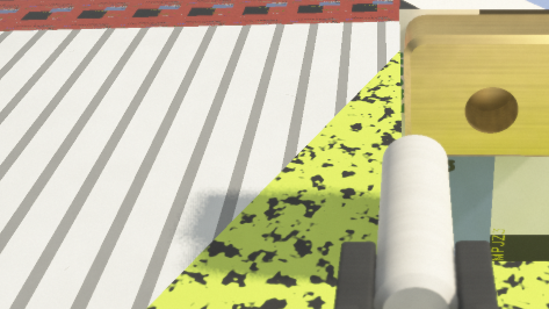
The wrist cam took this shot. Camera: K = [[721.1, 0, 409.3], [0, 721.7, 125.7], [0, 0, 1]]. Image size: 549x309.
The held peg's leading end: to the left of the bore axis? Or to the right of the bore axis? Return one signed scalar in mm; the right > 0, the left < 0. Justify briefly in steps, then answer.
Tip at (414,158), bore at (491,110)
Gap along the axis ≈ 41.5 mm
Pushed straight in, it lands at (416,79)
Its miss has a component of 72.4 px to the left
Scale that way ≈ 3.35 px/mm
Offset = 72.4 / 3.35 = 21.6 mm
Answer: -21.6
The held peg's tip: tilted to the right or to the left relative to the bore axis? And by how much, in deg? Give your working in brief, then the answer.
Tip at (414,158)
30 mm back along its center line: (415,238)
If it were straight, that would be at (412,238)
The difference has a component of 2.7 px to the right
At about 4.73 px/mm, that's 2.7 / 4.73 = 0.6 mm
Its rear end leans asin(0.6 / 30) = 1° that way, so its tip points to the left
Answer: 1 degree left
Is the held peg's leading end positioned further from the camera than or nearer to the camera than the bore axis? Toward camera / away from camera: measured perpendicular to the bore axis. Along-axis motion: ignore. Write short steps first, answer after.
Tip at (414,158), bore at (491,110)
Gap along the axis ≈ 41.5 mm
Pushed straight in, it lands at (416,79)
Its miss has a component of 36.3 px nearer to the camera
Scale that way ≈ 2.93 px/mm
Offset = 36.3 / 2.93 = 12.4 mm
Answer: Nearer
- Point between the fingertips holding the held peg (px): (415,256)
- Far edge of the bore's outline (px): (492,133)
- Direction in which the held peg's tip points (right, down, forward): [0.00, -0.52, 0.85]
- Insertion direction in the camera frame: [0.02, -0.52, 0.85]
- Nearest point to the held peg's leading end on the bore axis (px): (503,193)
